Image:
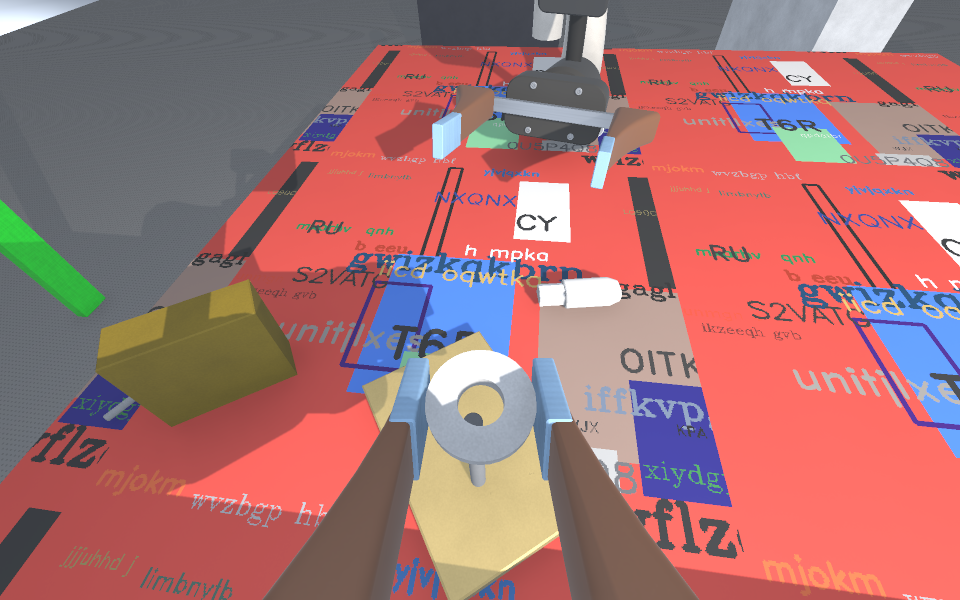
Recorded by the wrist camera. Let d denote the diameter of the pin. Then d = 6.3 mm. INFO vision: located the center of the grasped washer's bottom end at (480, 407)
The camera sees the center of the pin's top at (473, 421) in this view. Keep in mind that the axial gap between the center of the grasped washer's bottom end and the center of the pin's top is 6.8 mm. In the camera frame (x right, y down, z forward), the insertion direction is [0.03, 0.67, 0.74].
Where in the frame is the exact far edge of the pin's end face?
(472, 413)
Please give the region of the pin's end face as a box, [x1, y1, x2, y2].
[464, 413, 481, 429]
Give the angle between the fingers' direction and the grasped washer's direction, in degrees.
53°
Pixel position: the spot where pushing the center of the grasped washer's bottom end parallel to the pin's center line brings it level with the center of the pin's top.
(481, 417)
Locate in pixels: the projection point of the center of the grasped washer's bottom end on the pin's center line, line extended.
(472, 411)
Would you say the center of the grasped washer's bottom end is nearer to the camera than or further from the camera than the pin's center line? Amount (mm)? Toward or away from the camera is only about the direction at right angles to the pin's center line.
Further, 1.1 mm
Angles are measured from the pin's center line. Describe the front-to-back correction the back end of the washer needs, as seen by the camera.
Leaning away from the camera
